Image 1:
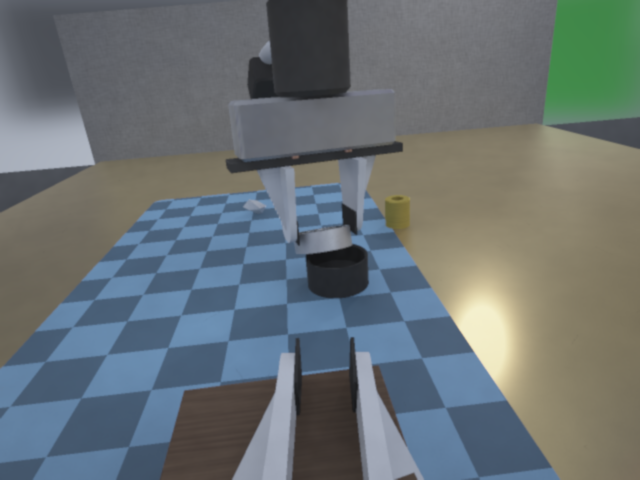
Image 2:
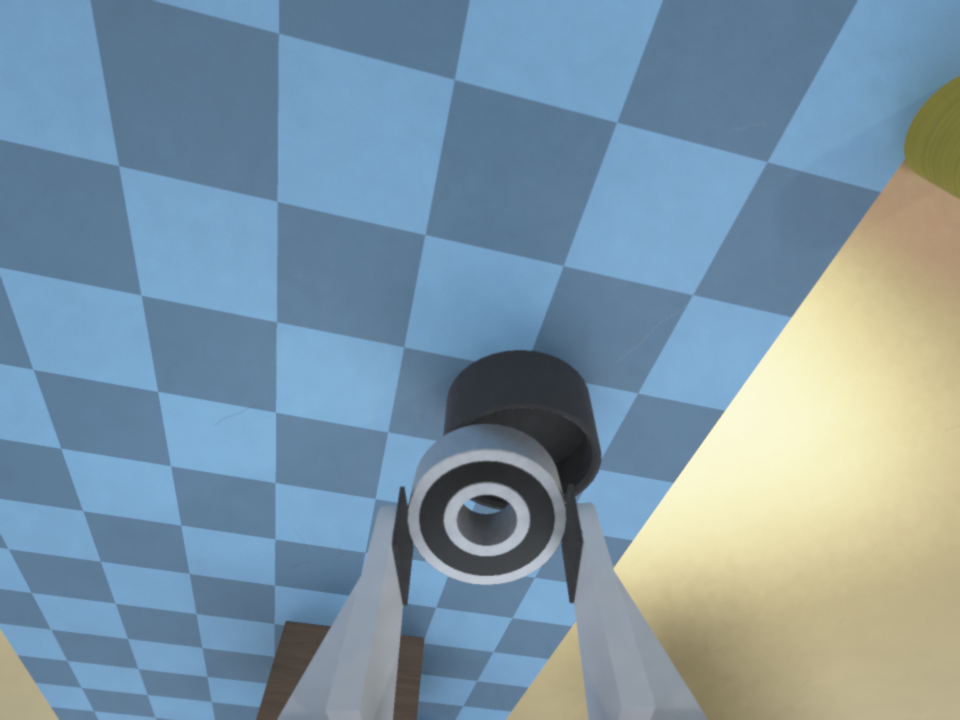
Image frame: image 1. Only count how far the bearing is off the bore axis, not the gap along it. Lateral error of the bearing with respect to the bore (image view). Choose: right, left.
Left
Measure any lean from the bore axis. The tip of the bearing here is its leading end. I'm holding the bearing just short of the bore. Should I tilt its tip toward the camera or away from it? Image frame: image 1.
Away from the camera.
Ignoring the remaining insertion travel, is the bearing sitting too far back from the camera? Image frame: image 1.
No.
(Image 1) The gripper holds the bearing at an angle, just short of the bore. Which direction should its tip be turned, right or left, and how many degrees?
Left, 5 degrees
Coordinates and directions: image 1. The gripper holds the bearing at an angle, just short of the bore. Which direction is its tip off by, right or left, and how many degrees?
Right, 5 degrees
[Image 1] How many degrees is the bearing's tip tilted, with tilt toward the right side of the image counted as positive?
5°
